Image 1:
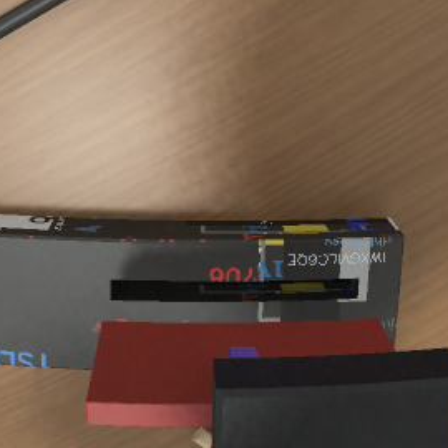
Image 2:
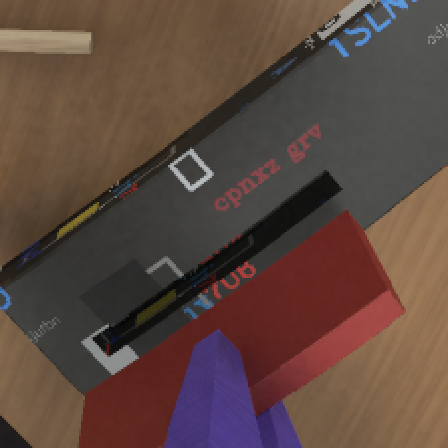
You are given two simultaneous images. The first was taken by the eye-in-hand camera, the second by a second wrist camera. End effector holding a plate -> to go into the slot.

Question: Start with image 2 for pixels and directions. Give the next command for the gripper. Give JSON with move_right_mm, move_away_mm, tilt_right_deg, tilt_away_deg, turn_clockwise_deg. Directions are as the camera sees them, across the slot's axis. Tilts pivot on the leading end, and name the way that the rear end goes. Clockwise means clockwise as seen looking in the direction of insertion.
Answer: {"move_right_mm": -0.1, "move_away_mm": 0.2, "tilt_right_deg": 0, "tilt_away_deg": 0, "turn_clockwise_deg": 0}
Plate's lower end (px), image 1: [241, 332]
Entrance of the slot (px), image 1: [235, 291]
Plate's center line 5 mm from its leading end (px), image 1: [243, 342]
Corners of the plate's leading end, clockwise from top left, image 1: [102, 320], [377, 317], [375, 337], [102, 340]
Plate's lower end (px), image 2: [221, 315]
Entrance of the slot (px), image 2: [214, 268]
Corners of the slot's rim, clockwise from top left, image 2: [91, 338], [326, 169], [342, 189], [108, 356]
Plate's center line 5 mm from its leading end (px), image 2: [222, 327]
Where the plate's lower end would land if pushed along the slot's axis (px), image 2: [215, 267]
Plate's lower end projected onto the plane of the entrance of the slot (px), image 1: [234, 292]
